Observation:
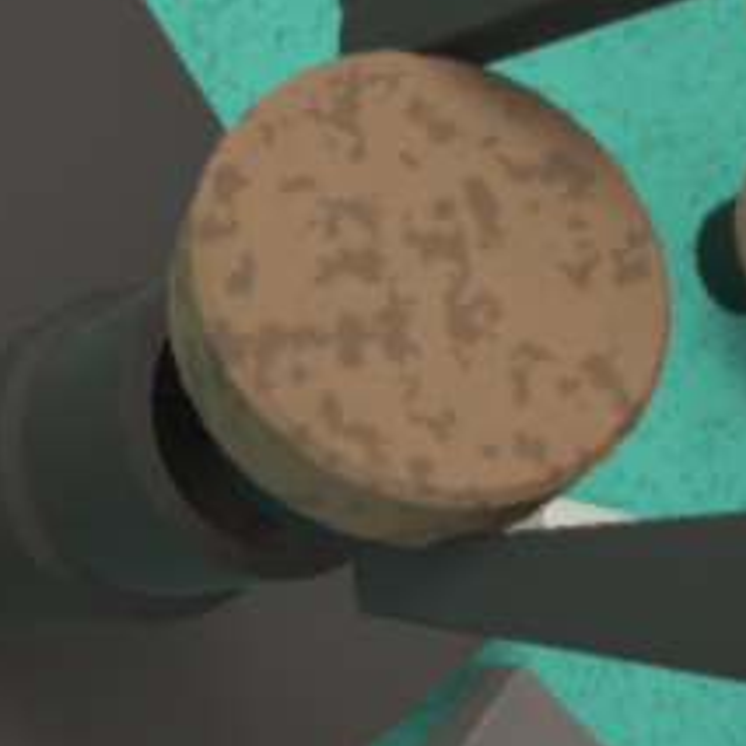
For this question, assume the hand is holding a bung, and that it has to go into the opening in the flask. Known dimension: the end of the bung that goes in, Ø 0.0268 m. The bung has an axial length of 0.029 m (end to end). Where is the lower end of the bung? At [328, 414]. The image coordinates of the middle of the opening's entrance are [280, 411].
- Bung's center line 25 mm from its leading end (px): [424, 287]
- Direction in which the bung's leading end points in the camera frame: [-0.18, 0.28, 0.94]

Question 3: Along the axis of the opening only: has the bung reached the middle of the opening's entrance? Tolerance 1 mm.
No
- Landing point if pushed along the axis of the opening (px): [260, 435]

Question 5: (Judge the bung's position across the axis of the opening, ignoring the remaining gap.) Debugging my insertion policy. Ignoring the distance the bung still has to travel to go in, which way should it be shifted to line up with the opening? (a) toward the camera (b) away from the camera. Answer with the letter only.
b

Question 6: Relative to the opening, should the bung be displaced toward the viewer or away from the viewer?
Away from the viewer

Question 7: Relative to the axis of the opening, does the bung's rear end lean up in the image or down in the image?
Up

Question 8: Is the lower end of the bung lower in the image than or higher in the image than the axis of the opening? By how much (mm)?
Lower, 1.7 mm

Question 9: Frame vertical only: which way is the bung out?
Toward the bottom

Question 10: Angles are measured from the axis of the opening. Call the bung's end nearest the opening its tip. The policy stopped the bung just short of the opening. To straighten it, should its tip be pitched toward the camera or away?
Its tip should be pitched toward the camera.

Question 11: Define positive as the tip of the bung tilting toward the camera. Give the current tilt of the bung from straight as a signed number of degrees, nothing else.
-7
